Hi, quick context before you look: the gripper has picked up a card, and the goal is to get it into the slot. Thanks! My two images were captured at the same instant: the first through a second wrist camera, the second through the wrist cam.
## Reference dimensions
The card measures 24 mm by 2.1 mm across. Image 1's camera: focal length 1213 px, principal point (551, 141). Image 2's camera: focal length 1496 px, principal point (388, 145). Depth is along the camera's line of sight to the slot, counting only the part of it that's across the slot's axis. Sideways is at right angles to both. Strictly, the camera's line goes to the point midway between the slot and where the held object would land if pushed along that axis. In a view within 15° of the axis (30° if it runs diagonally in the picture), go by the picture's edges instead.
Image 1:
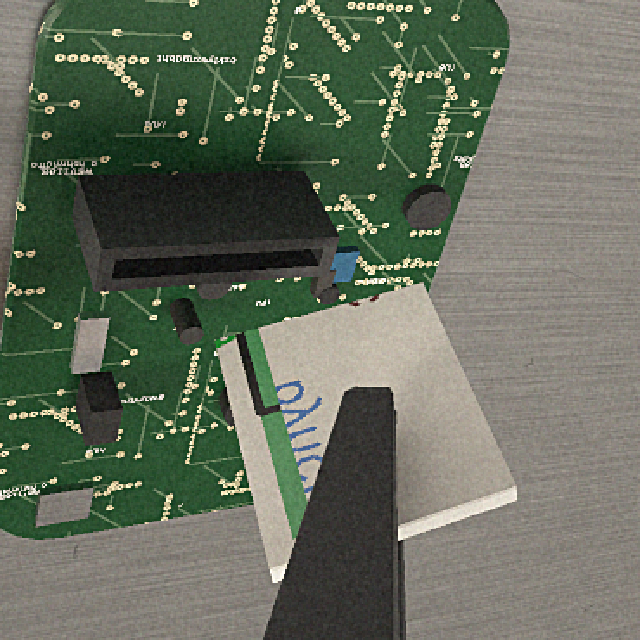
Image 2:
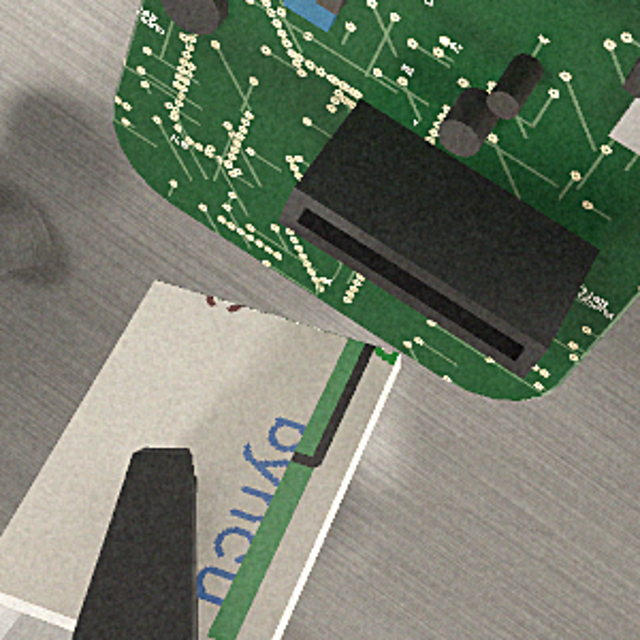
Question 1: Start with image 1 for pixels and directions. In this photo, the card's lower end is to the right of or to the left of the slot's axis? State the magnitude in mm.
7.7 mm right

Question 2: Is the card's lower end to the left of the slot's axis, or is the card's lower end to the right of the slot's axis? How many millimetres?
7.7 mm right

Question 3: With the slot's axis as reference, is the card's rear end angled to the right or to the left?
left

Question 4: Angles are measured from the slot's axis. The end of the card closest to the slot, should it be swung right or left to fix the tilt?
It should be swung left.

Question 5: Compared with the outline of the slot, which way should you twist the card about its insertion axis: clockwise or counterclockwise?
Twist it clockwise.

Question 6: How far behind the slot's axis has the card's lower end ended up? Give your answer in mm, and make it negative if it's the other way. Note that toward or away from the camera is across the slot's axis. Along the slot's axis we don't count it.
3.4

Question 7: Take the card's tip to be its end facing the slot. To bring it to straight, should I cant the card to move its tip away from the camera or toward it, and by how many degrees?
Tip toward the camera, 5°

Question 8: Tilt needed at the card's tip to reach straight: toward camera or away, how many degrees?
Toward, 5°
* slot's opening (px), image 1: (222, 263)
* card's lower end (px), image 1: (322, 316)
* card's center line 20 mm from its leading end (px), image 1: (366, 442)
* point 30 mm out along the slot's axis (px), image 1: (302, 454)
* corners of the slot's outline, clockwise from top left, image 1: (115, 260), (324, 248), (319, 265), (111, 279)
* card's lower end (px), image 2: (276, 321)
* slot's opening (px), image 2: (410, 284)
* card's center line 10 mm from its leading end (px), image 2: (229, 410)
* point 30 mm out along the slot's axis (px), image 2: (252, 534)
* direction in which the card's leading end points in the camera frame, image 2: [0.35, -0.70, 0.63]
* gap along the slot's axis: 11.1 mm
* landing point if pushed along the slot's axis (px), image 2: (333, 240)
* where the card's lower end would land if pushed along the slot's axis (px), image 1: (292, 254)

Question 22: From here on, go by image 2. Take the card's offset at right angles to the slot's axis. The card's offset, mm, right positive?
-8.4 mm

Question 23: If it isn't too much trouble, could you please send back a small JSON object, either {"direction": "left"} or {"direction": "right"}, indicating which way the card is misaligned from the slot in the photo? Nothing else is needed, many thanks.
{"direction": "left"}
